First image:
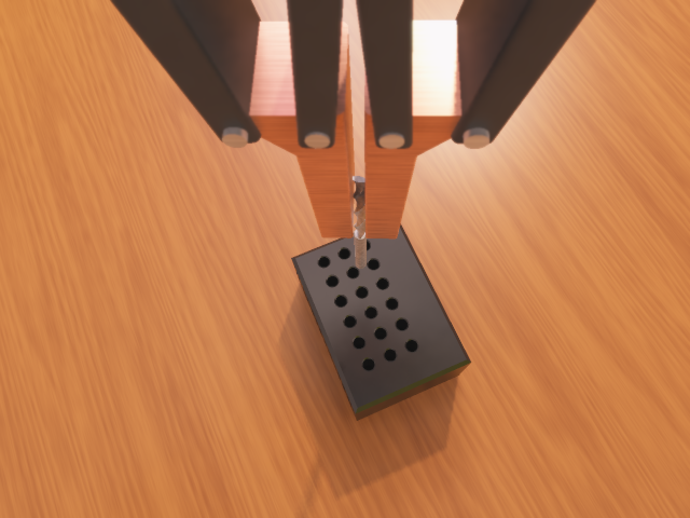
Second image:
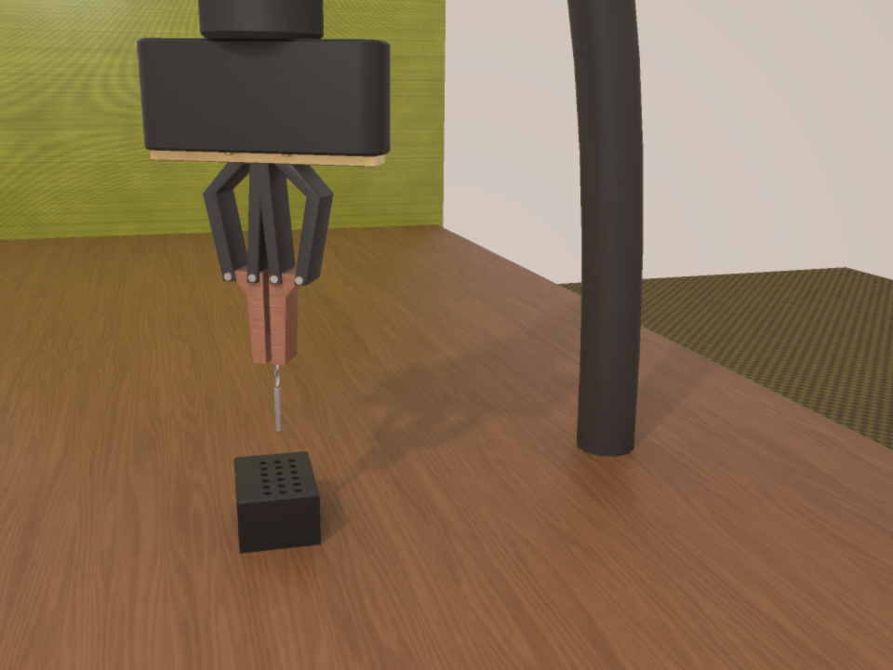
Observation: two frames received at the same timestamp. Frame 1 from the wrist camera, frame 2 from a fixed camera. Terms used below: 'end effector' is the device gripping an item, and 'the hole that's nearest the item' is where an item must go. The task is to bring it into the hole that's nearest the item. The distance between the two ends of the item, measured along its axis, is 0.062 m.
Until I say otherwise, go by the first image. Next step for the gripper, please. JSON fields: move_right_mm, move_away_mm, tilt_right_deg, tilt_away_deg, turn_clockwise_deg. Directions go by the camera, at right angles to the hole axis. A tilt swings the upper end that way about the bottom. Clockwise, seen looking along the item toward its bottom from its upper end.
{"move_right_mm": 0.1, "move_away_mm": -0.3, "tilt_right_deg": 0, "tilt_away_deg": 0, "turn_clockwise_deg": 0}
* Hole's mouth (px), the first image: (361, 292)
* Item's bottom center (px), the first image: (360, 263)
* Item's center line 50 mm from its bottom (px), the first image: (359, 200)
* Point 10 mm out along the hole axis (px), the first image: (361, 284)
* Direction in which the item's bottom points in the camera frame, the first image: [0.03, 0.37, 0.93]
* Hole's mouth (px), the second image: (280, 479)
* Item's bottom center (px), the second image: (279, 430)
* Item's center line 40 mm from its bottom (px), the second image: (276, 369)
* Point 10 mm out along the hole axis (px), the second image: (280, 464)
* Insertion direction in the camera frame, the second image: [-0.01, 0.96, 0.27]
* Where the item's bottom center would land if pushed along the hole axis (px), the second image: (280, 479)
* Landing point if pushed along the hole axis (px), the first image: (361, 291)
